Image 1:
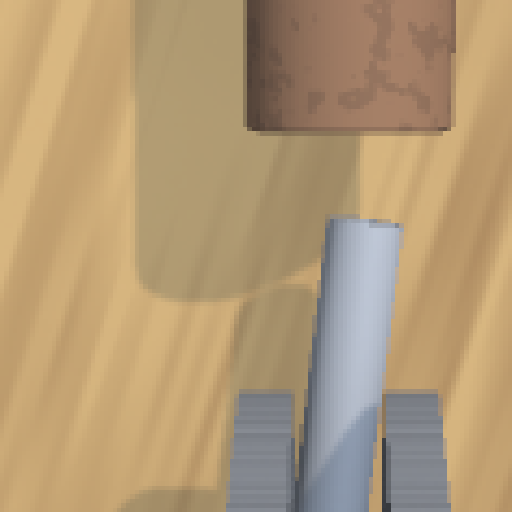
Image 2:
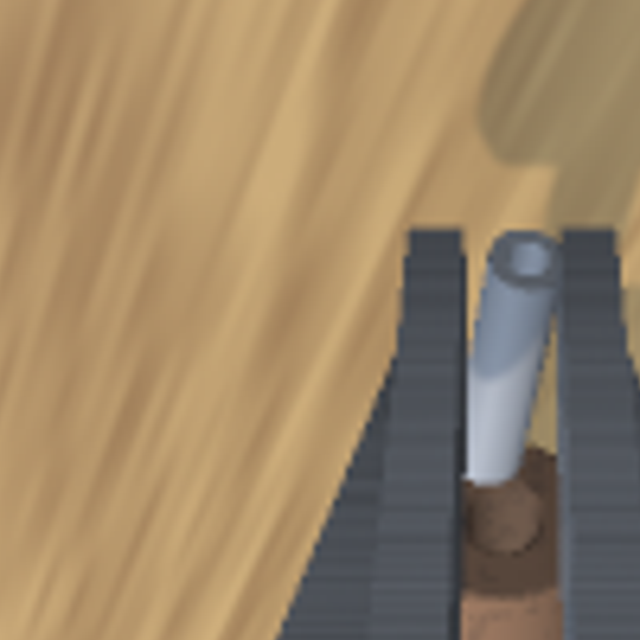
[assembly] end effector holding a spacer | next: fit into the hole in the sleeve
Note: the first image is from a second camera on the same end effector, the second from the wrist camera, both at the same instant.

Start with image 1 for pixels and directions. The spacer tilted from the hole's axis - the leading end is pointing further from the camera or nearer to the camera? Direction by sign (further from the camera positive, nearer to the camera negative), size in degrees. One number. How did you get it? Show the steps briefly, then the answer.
Leading end at (365, 221)
20 mm back along its center line: (336, 456)
If it were straight, that would be at (365, 457)
The difference has a component of 0.1 px further from the camera
At about 1.97 px/mm, that's 0.1 / 1.97 = 0.1 mm
Its tail end leans asin(0.1 / 20) = 0° that way
So: 0
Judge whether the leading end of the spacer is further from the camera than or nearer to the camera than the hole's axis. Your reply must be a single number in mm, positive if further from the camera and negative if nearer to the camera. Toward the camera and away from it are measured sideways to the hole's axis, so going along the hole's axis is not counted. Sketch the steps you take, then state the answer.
Image 1: leading end at (365, 221), hole at (349, 130)
Image 2: leading end at (486, 453), hole at (501, 517)
Let g be the gap along the axis, d the offset away from image 1's camera, and s the offset to the right in image 1
s ≈ 1.3 mm
In image 1 it looks 7.5 mm out along the axis: 1.0 g - 0.03 d = 7.5
In image 2 it looks 5.7 mm out along the axis: 0.51 g + 0.86 d = 5.7
Solving: g = 7.6 mm, d = 2.1 mm
So: 2.1
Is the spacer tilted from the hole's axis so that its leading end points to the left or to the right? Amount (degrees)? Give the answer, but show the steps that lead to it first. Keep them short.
Leading end at (365, 221)
20 mm back along its center line: (336, 456)
If it were straight, that would be at (365, 457)
The difference has a component of 28.2 px to the left
At about 11.73 px/mm, that's 28.2 / 11.73 = 2.4 mm
Its tail end leans asin(2.4 / 20) = 7° that way, so its leading end points to the right
So: Right, 7°
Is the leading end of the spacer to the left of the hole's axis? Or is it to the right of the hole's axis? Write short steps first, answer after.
Leading end at (365, 221), hole at (349, 130)
Gap along the axis ≈ 7.5 mm
Pushed straight in, it lands at (365, 130)
Its miss has a component of 15.7 px to the right
Scale that way ≈ 12.04 px/mm
Offset = 15.7 / 12.04 = 1.3 mm
So: Right
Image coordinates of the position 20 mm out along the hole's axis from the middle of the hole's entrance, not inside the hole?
(349, 372)
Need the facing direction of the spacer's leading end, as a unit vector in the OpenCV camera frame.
[0.12, -0.98, -0.15]
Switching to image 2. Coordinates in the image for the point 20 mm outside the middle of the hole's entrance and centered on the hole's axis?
(500, 396)
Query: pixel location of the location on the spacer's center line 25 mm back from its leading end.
(521, 290)
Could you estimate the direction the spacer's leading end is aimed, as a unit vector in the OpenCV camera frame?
[-0.12, 0.59, 0.80]
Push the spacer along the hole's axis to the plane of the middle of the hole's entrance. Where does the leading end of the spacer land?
(487, 497)
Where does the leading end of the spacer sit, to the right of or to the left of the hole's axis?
Left
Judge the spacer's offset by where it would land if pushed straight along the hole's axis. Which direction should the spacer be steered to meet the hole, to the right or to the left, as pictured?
It should be steered to the right.
